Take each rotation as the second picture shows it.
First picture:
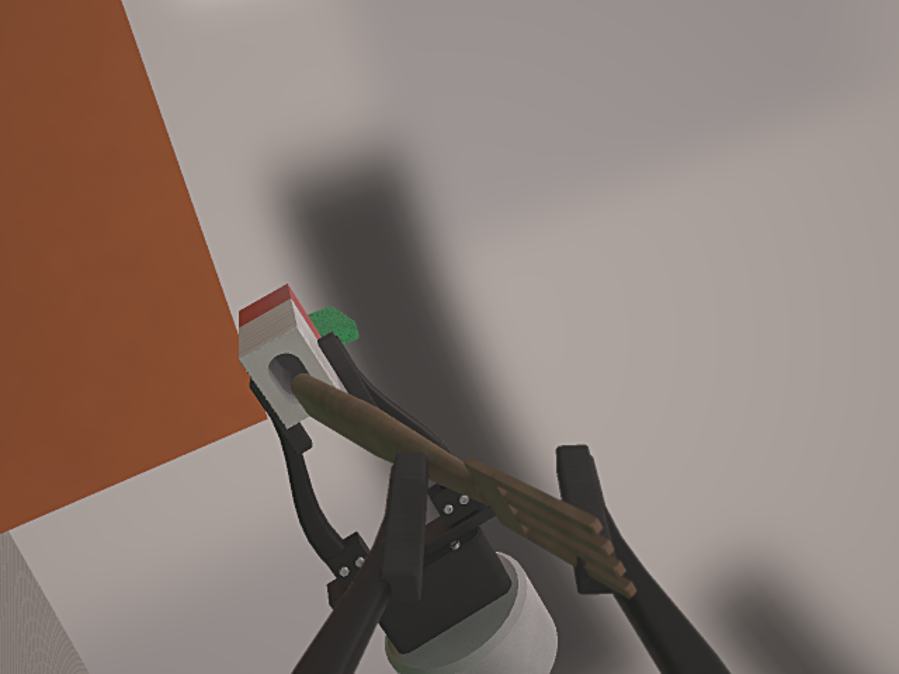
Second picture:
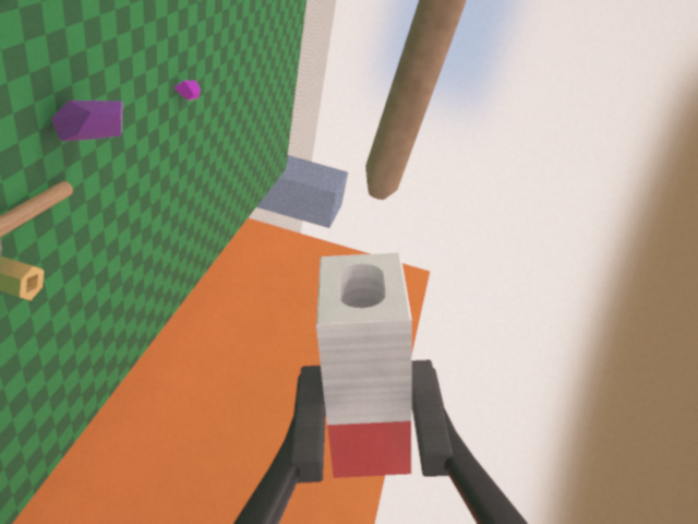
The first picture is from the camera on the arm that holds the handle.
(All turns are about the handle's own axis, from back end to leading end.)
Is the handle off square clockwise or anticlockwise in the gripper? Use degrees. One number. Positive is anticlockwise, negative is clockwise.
+28

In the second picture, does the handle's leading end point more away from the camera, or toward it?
Away

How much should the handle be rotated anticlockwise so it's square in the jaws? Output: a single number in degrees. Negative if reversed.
-28
